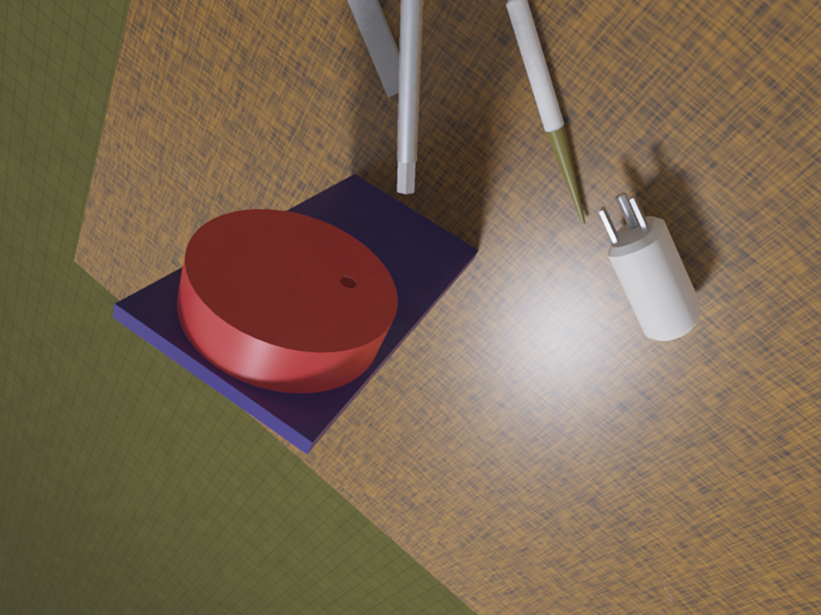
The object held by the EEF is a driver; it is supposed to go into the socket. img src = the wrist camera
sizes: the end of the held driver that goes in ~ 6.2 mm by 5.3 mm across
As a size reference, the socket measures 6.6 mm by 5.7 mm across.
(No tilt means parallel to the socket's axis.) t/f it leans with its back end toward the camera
false
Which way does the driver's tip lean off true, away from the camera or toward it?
Toward
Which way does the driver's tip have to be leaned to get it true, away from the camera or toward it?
Away
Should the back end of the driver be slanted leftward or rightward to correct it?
It should be slanted rightward.
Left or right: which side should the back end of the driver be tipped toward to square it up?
Right
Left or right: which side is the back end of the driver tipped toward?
Left
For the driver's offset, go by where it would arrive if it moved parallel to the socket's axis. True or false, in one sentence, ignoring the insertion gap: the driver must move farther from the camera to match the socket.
False, it must not move farther from the camera.
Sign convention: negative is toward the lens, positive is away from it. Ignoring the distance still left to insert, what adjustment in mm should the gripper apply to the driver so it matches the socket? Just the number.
-2
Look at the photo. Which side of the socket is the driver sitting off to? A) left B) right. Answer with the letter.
B
